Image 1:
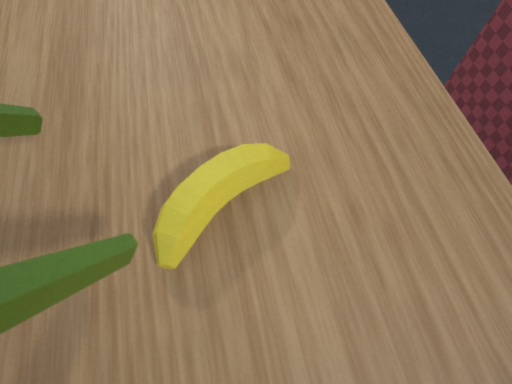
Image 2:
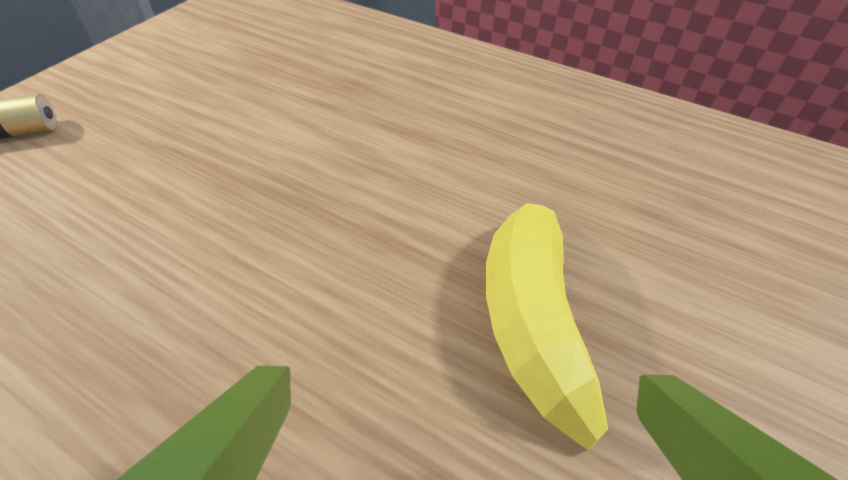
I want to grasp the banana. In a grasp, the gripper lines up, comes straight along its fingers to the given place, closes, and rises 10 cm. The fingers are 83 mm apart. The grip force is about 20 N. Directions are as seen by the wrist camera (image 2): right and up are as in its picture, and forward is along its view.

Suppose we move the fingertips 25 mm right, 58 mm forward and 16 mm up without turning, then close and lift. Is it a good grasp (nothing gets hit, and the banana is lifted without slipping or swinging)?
Yes

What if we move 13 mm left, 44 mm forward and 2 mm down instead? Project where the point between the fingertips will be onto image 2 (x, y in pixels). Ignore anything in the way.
(414, 354)

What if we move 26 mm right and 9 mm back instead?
(584, 402)

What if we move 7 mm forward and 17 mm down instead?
(461, 447)

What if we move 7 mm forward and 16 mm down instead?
(461, 444)

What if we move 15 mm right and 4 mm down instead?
(528, 407)

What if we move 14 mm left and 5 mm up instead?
(406, 368)

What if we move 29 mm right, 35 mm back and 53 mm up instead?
(655, 136)
